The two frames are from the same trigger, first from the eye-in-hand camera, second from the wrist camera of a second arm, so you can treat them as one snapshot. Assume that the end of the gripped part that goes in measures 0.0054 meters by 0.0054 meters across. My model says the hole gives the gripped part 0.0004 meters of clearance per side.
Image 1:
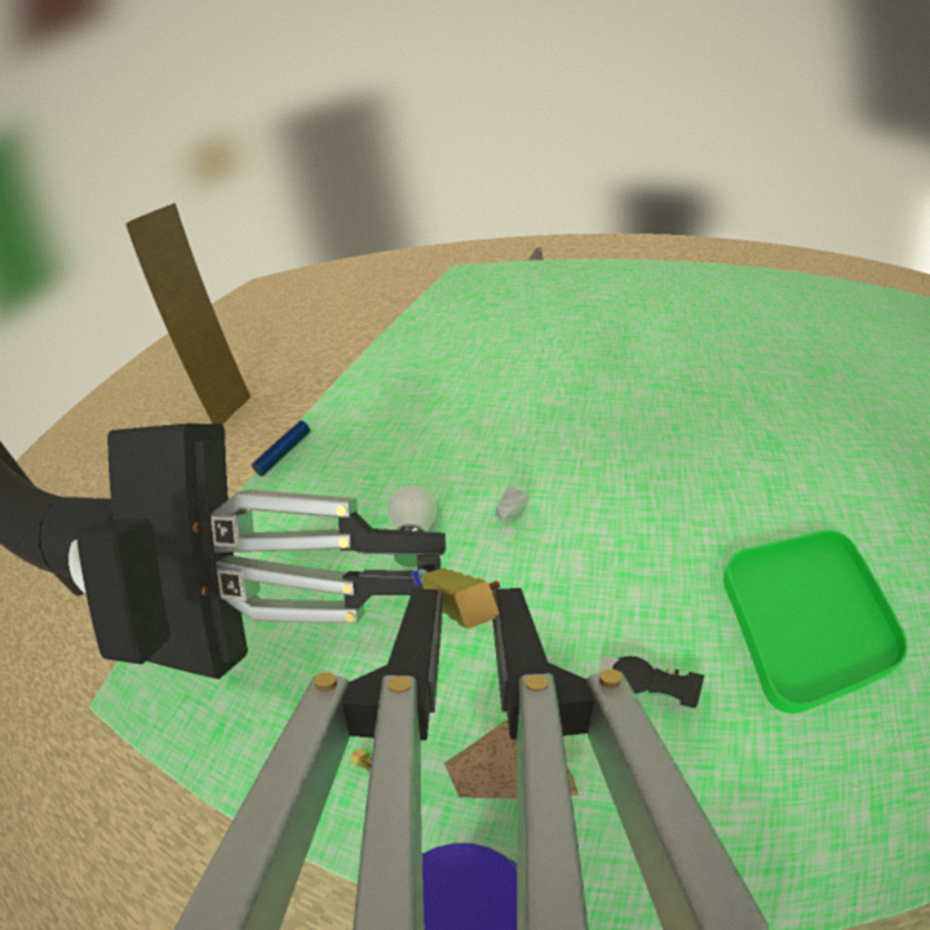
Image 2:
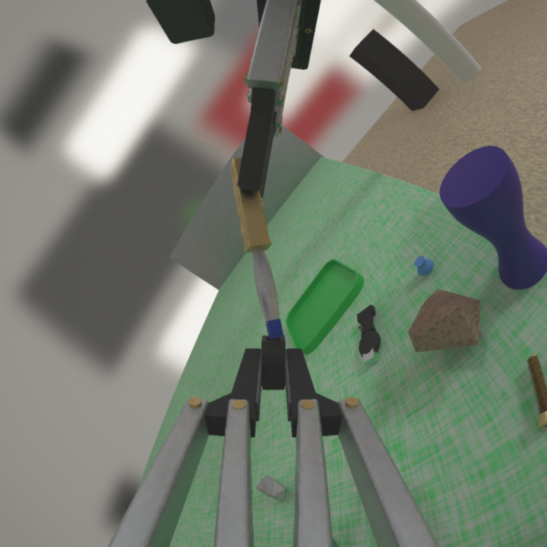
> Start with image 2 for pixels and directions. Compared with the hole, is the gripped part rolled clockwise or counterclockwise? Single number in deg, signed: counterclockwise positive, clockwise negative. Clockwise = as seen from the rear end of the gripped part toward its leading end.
+15

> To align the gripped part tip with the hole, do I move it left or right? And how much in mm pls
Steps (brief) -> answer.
Leading end at (276, 337), hole at (273, 338)
Gap along the axis ≈ 1.8 mm
Pushed straight in, it lands at (276, 341)
Its miss has a component of 2.8 px right
Scale that way ≈ 2.25 px/mm
Offset = 2.8 / 2.25 = 1.2 mm
=> left, 1.2 mm

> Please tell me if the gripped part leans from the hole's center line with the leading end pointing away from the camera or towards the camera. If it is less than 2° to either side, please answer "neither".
towards

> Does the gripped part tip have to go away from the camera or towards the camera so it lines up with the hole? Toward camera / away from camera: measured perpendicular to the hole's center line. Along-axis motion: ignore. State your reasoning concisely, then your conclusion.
Image 2: leading end at (276, 337), hole at (273, 338)
Image 1: leading end at (418, 575), hole at (429, 571)
Let g be the gap along the axis, d the offset away from image 2's camera, and s the offset to the right in image 2
s ≈ 1.2 mm
In image 2 it looks 0.5 mm out along the axis: 0.97 g + 0.26 d = 0.5
In image 1 it looks -5.1 mm across the axis (right is positive): 0.99 d - 0.11 s = -5.1
Solving: g = 1.9 mm, d = -5.0 mm
=> away

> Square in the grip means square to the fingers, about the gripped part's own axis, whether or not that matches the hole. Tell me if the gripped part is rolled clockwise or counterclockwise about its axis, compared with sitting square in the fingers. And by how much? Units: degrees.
counterclockwise, 18°
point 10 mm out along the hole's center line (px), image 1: (430, 578)
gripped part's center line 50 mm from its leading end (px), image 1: (444, 589)
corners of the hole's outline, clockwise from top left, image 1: (422, 565), (436, 564), (436, 577), (422, 578)
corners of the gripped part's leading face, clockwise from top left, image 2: (268, 338), (280, 335), (283, 336), (271, 338)
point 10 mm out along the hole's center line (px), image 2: (273, 316)
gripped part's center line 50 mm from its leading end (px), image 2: (253, 228)
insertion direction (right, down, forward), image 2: [0.00, 1.00, 0.02]
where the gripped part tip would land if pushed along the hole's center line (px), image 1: (418, 574)
